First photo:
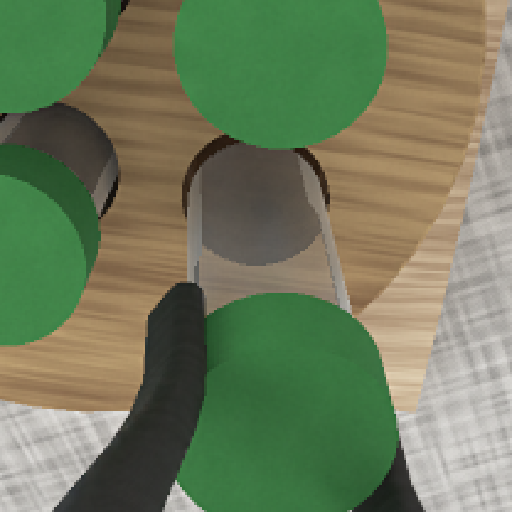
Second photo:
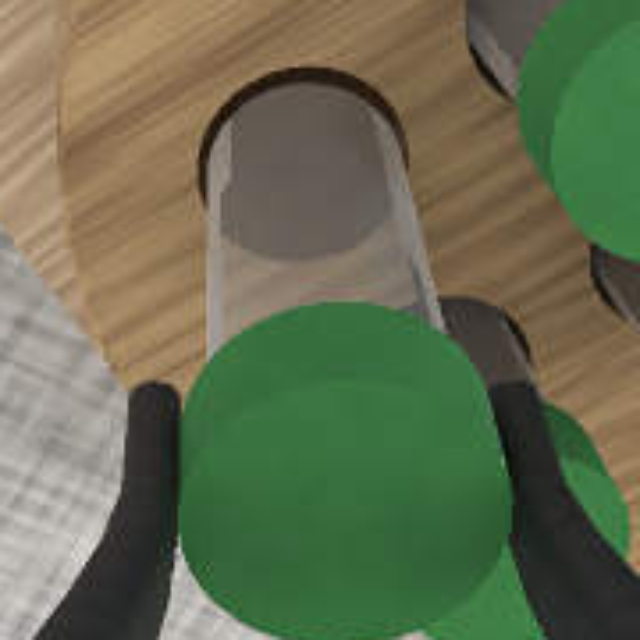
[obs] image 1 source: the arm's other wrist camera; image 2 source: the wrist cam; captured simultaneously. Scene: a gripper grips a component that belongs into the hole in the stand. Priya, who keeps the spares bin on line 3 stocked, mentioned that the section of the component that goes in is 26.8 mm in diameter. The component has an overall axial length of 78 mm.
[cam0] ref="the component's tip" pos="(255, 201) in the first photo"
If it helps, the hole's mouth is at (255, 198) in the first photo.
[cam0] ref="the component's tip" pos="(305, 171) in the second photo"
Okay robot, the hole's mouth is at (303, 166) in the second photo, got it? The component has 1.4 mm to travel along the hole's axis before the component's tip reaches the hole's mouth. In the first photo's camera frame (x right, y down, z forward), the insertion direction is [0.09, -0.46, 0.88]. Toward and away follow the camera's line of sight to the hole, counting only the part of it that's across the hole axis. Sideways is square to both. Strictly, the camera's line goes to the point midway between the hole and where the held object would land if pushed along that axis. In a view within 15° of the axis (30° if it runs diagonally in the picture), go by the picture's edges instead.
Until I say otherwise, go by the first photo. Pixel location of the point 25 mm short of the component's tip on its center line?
(262, 261)
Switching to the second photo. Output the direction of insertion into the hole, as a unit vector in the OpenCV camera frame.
[-0.11, -0.49, 0.87]
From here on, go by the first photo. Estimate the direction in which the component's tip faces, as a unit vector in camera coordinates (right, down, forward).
[0.00, -0.51, 0.86]
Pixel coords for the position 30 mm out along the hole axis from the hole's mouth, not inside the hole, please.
(248, 263)
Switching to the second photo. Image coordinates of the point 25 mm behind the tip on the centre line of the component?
(315, 256)
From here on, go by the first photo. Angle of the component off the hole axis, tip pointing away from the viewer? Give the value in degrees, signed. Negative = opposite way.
-2
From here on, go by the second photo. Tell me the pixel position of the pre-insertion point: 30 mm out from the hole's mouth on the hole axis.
(342, 266)
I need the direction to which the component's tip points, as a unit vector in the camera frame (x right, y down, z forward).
[0.00, -0.51, 0.86]
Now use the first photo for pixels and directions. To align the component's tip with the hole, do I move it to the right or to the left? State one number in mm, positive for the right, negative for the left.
0.0
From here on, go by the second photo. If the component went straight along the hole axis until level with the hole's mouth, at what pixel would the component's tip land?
(303, 166)
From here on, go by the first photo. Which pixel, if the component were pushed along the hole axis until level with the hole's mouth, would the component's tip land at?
(255, 198)
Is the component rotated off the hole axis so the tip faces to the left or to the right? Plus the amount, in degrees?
6° left
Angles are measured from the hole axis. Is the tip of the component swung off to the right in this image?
No.
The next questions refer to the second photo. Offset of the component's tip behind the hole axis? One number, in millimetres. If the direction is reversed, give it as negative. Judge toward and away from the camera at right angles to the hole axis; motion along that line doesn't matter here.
0.0
